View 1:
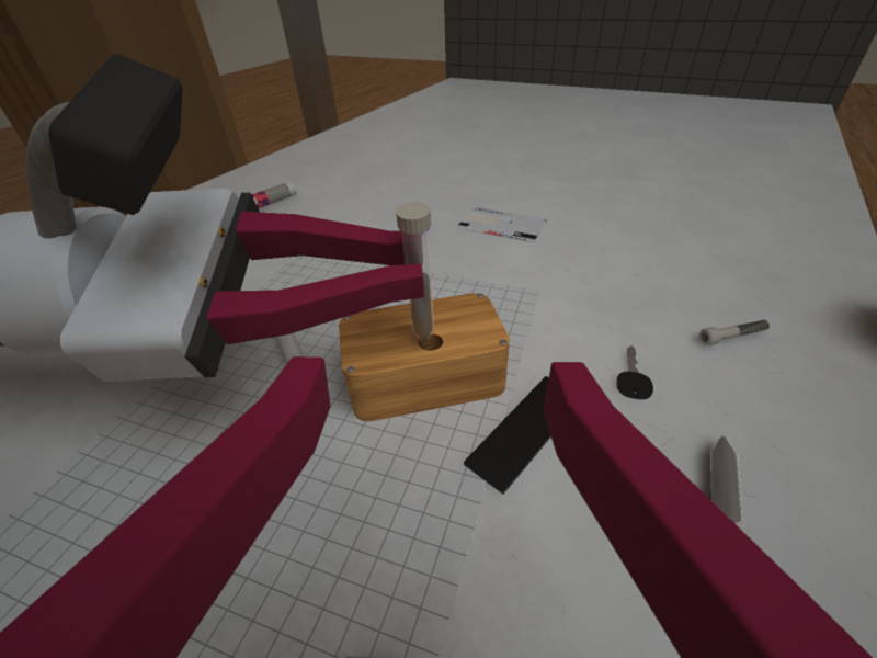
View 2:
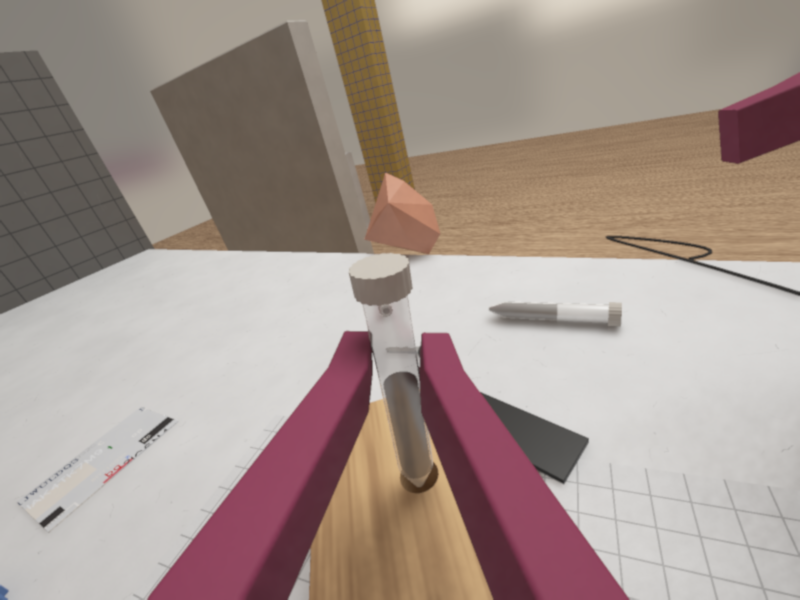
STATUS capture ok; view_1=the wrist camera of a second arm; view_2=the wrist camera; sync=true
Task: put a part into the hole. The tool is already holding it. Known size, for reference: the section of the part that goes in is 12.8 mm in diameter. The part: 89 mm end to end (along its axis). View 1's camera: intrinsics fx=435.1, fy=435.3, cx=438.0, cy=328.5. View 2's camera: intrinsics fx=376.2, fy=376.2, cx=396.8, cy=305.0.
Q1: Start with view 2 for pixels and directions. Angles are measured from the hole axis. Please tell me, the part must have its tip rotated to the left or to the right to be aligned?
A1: To the right.

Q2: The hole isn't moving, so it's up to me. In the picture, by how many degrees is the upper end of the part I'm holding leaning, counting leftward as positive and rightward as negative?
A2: -5°

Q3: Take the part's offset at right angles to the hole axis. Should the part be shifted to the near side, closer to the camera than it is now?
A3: No
